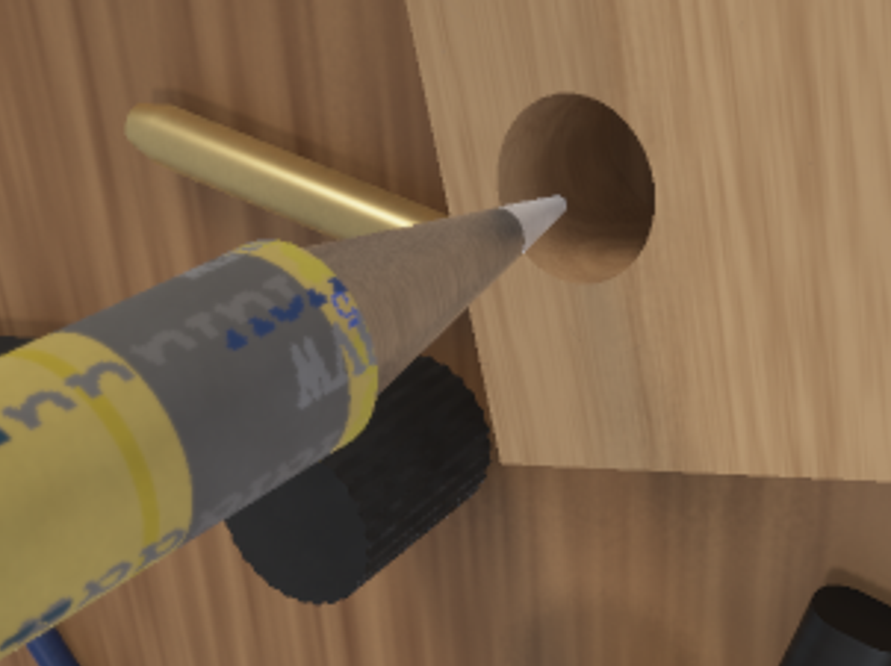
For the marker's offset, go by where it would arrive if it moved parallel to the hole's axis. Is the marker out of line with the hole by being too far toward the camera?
No
